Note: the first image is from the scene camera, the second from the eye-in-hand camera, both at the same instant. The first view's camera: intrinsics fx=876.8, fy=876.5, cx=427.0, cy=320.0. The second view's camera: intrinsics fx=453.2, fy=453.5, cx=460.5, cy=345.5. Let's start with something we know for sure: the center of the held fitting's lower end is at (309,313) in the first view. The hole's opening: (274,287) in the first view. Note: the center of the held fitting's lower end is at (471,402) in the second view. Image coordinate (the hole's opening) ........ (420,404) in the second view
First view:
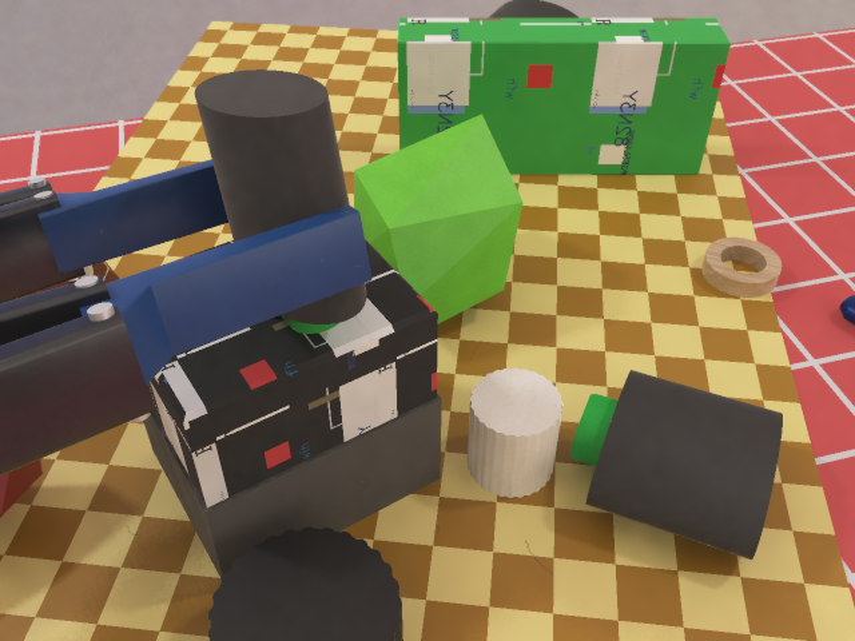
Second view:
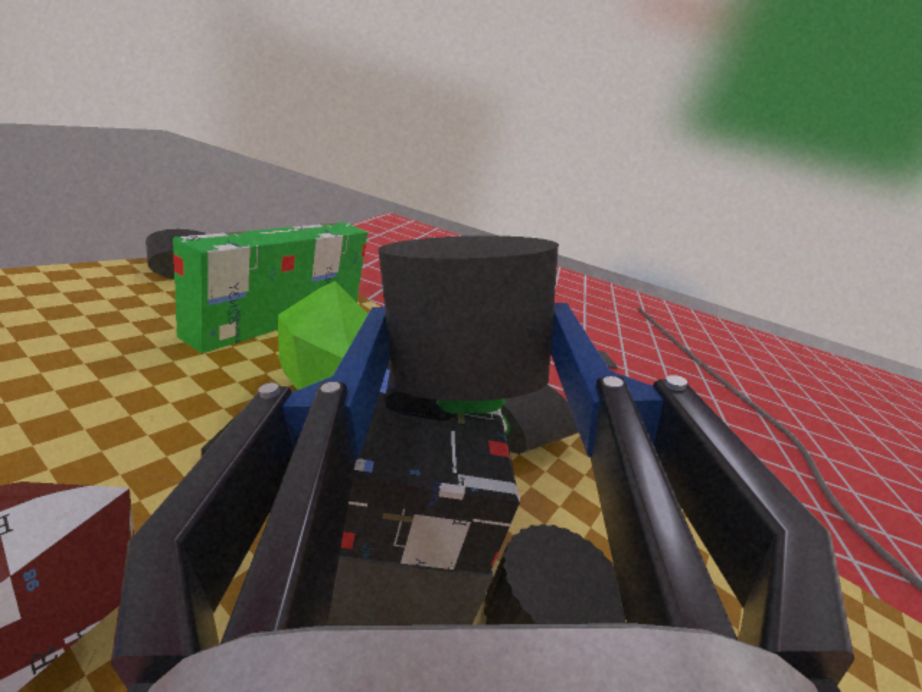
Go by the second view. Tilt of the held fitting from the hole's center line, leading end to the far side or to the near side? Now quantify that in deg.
far side, 2°

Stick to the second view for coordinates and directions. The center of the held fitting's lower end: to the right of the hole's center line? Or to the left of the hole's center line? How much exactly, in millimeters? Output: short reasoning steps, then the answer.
Leading end at (471,402), hole at (420,404)
Gap along the axis ≈ 3.5 mm
Pushed straight in, it lands at (468,409)
Its miss has a component of 47.7 px right
Scale that way ≈ 2.62 px/mm
Offset = 47.7 / 2.62 = 18.2 mm
Answer: right, 18.2 mm

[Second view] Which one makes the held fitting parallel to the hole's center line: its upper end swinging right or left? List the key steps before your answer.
Leading end at (471,402)
50 mm back along its center line: (468,277)
If it were straight, that would be at (509,281)
The difference has a component of 40.4 px left
At about 3.0 px/mm, that's 40.4 / 3.0 = 13.5 mm
Its upper end leans asin(13.5 / 50) = 16° that way, so its leading end points right
Answer: right

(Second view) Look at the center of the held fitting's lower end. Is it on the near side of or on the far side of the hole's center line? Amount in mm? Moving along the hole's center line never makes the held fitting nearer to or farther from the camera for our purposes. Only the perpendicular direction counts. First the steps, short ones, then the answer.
The second view: leading end at (471,402), hole at (420,404)
The first view: leading end at (309,313), hole at (274,287)
Let g be the gap along the axis, d the offset away from the second view's camera, and s the offset to the right in the second view
s ≈ 18.2 mm
In the second view it looks 5.2 mm out along the axis: 0.82 g + 0.57 d - 0.04 s = 5.2
In the first view it looks 8.3 mm across the axis (right is positive): 0.99 d + 0.17 s = 8.3
Solving: g = 3.6 mm, d = 5.3 mm
Answer: far side, 5.3 mm
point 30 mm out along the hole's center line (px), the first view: (261,200)
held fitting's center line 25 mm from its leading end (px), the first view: (289,228)
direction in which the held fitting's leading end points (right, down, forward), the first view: [0.14, 0.87, 0.48]
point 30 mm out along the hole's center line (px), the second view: (438,334)
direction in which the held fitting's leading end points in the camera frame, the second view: [0.03, 0.89, 0.46]
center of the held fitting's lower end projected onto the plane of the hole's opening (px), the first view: (310,322)
